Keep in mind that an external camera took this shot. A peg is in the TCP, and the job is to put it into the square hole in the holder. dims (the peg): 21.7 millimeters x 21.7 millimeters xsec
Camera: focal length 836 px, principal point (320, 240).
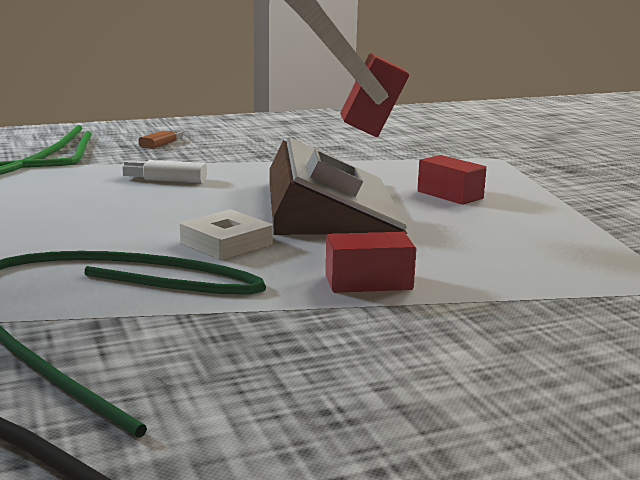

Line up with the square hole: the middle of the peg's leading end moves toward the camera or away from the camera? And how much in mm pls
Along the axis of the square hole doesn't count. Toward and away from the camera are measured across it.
Can't tell exactly from this view: probably between 11.0 mm toward and 2.0 mm away. I'd look again from closer, or from another side.
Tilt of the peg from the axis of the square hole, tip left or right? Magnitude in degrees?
0°
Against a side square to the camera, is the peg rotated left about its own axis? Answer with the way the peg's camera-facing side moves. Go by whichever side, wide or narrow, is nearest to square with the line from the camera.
no
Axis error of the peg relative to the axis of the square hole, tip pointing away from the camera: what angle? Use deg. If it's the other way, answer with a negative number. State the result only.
0
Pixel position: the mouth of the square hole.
(338, 164)
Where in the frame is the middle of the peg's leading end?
(358, 126)
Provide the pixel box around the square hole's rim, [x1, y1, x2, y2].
[317, 150, 360, 178]
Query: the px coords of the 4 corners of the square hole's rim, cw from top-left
(317, 150), (355, 167), (360, 178), (321, 161)
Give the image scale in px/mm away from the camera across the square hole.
0.3
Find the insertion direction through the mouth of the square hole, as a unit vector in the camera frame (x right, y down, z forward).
[-0.43, 0.86, 0.27]
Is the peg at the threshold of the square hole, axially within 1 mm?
no
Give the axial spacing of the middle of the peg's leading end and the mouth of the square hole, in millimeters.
25.0 mm
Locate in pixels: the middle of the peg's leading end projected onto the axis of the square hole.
(357, 126)
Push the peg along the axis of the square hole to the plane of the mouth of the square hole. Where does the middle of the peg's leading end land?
(339, 164)
